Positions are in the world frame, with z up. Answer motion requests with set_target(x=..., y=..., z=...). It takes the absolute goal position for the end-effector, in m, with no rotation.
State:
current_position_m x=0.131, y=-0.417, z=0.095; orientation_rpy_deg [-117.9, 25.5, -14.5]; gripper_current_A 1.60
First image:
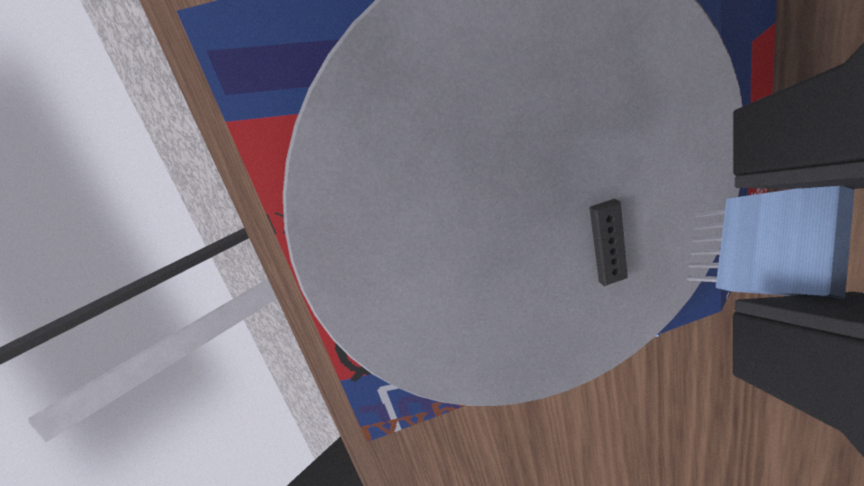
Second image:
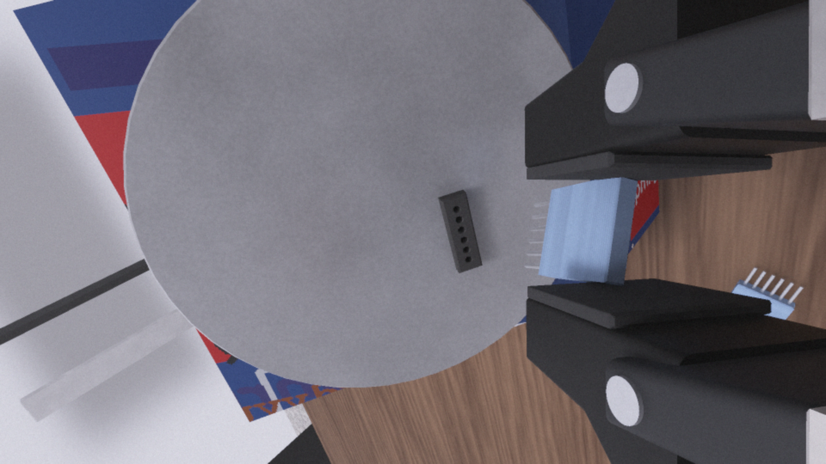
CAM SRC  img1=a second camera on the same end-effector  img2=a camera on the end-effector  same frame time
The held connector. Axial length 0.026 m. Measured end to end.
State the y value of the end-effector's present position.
-0.417 m

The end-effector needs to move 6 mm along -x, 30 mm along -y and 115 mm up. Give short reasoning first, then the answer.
Now at x=0.131, y=-0.417, z=0.095
Move by x=-0.006, y=-0.030, z=0.115
x: 0.131 - 0.006 = 0.125
y: -0.417 - 0.030 = -0.447
z: 0.095 + 0.115 = 0.210
So: set_target(x=0.125, y=-0.447, z=0.210)
